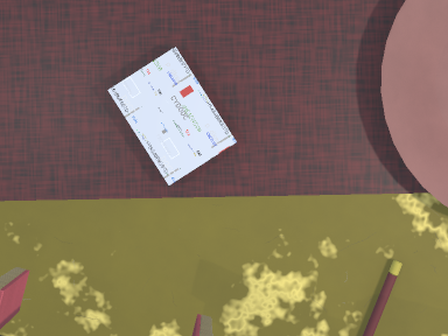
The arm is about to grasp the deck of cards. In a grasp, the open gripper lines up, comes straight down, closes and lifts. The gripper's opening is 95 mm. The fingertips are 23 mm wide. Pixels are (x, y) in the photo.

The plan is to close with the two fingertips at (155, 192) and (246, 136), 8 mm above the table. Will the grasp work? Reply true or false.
true
